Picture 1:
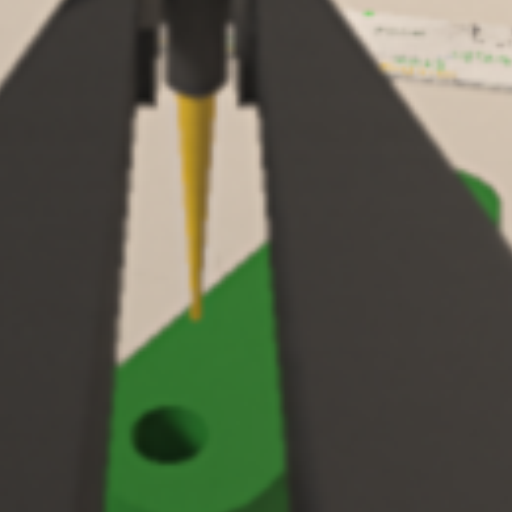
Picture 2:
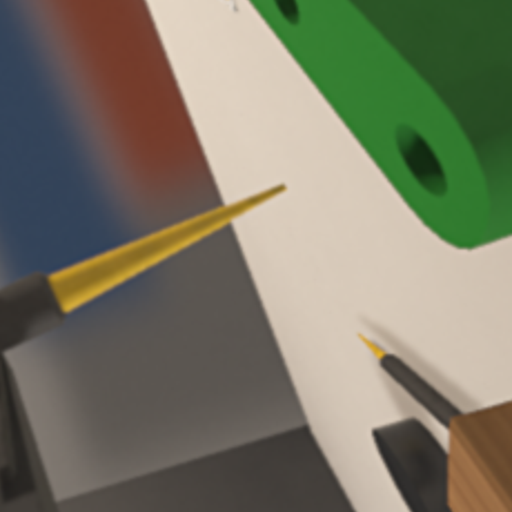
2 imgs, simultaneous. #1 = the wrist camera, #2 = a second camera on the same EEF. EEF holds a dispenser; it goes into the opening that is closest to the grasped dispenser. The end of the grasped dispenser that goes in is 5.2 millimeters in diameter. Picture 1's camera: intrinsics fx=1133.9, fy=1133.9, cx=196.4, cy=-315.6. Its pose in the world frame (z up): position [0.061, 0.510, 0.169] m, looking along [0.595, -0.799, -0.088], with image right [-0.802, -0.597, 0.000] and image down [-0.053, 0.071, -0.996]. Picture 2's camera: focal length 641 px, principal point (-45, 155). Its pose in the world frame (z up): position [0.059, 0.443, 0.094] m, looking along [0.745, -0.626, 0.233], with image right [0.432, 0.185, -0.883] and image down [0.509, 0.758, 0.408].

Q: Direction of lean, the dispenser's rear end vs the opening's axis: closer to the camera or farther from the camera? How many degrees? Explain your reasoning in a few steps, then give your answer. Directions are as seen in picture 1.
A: If it were straight, the dispenser would be seen about 56° from end-on
It's seen about 47° from end-on
Its rear end leans 56 - 47 = 9° closer to the camera, so its leading end points farther from the camera
So: Closer, 9°

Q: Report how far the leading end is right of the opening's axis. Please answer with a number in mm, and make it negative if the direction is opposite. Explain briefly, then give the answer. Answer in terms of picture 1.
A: Leading end at (196, 316), opening at (169, 434)
Gap along the axis ≈ 15.8 mm
Pushed straight in, it lands at (196, 434)
Its miss has a component of 26.9 px right
Scale that way ≈ 7.83 px/mm
Offset = 26.9 / 7.83 = 3.4 mm
So: 3.4
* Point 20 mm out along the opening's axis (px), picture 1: (168, 285)
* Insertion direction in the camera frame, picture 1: [0.00, 1.00, 0.09]
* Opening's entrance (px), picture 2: (419, 160)
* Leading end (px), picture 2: (284, 186)
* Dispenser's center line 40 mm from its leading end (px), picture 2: (9, 316)
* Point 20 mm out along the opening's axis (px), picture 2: (262, 221)
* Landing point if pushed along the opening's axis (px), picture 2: (411, 136)
